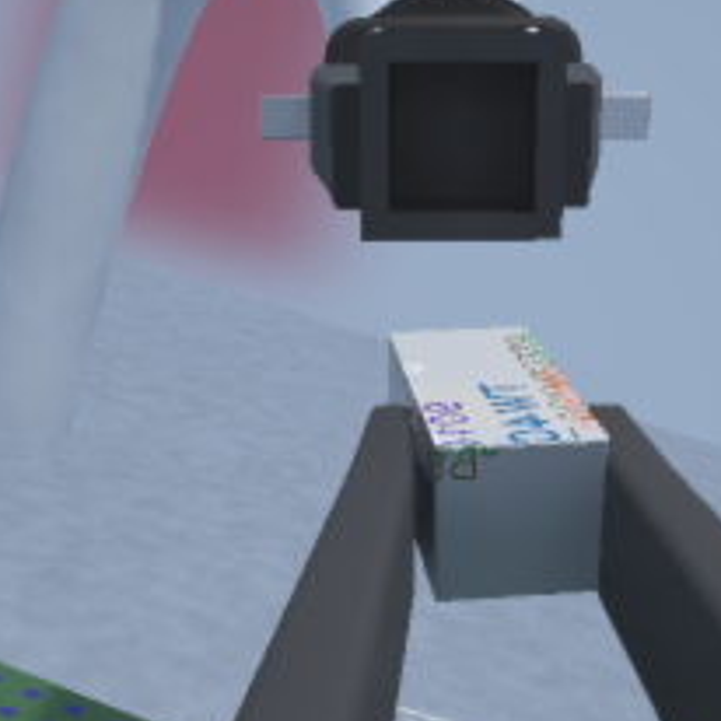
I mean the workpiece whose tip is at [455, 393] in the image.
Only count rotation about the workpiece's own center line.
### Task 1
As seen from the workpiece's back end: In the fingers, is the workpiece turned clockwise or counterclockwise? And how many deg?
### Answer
0°
